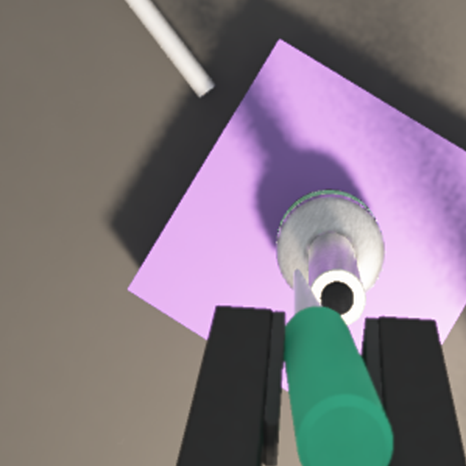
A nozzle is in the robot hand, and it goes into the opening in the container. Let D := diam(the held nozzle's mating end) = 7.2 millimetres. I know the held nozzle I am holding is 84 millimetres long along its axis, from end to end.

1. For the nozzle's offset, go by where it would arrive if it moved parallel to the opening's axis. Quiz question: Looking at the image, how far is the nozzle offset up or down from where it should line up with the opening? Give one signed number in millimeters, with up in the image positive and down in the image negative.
+7.8 mm
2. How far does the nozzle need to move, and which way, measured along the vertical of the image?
7.8 mm toward the bottom
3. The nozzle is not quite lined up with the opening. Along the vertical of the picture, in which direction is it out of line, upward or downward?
Upward
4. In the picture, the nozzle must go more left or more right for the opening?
More right
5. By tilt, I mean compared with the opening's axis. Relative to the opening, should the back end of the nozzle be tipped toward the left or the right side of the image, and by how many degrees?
Toward the left side, 4 degrees
